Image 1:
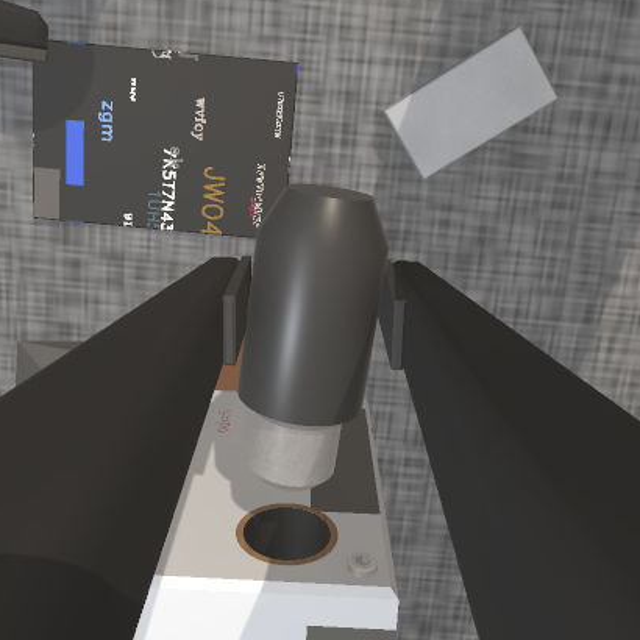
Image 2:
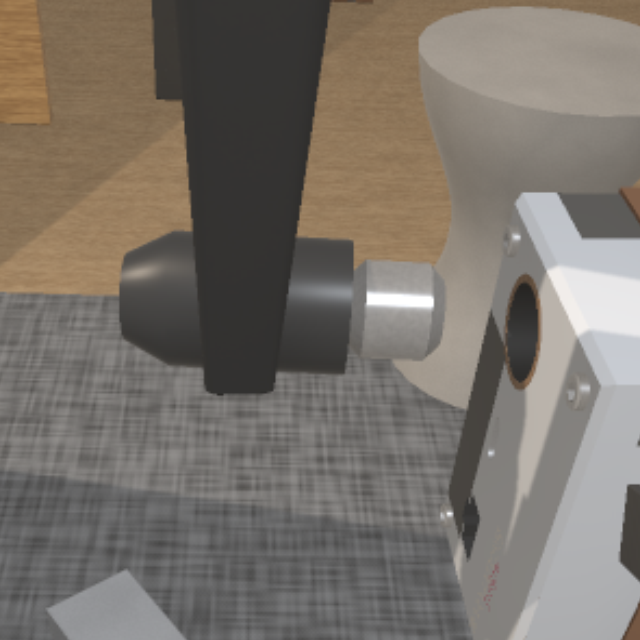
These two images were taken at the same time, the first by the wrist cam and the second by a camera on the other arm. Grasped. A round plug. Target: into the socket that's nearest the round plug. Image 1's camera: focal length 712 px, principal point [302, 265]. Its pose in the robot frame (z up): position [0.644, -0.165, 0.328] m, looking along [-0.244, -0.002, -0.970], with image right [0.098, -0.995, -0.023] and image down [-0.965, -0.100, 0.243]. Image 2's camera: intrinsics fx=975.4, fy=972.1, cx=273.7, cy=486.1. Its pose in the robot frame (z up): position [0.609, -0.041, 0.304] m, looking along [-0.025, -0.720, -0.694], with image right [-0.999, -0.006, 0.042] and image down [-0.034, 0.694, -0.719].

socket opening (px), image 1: [287, 532]
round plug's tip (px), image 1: [288, 474]
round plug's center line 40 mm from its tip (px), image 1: [322, 240]
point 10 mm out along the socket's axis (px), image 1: [289, 481]
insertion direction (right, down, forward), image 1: [-0.04, 0.97, 0.24]
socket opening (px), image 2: [522, 332]
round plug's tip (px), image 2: [439, 313]
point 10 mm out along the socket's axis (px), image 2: [458, 332]
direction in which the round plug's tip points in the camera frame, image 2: [1.00, 0.05, -0.01]
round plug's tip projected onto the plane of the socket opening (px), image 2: [527, 313]
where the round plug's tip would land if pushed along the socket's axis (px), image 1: [285, 544]
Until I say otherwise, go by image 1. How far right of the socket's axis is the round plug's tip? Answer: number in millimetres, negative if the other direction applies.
-0.1
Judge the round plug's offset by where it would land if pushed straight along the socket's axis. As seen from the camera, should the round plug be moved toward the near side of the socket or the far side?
far
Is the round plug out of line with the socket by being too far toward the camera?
Yes
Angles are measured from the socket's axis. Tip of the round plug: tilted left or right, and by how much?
Left by 6°
